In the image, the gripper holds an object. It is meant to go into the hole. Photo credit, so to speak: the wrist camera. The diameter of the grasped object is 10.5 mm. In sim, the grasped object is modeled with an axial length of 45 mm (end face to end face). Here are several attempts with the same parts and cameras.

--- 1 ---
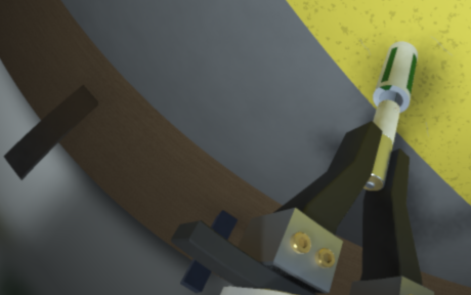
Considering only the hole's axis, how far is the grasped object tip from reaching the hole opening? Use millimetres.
6 mm

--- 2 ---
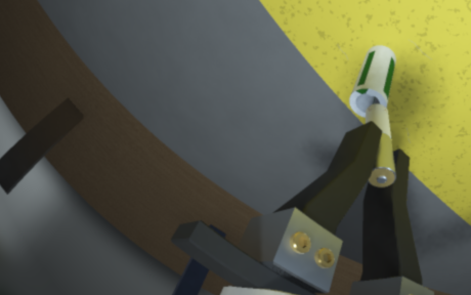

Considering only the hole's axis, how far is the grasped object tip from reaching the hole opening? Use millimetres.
1 mm

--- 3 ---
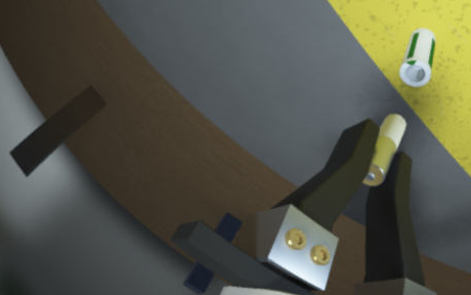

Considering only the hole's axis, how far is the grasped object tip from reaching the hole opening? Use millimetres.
40 mm

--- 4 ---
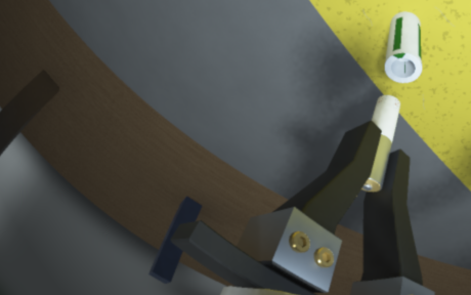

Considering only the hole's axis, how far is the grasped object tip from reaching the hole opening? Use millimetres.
14 mm

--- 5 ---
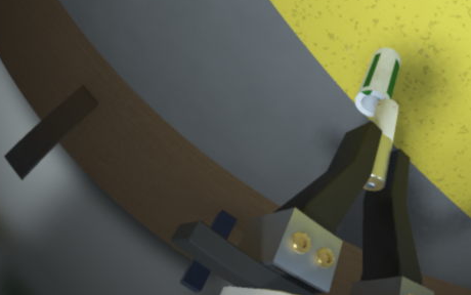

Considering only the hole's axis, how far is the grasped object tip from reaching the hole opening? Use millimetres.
10 mm
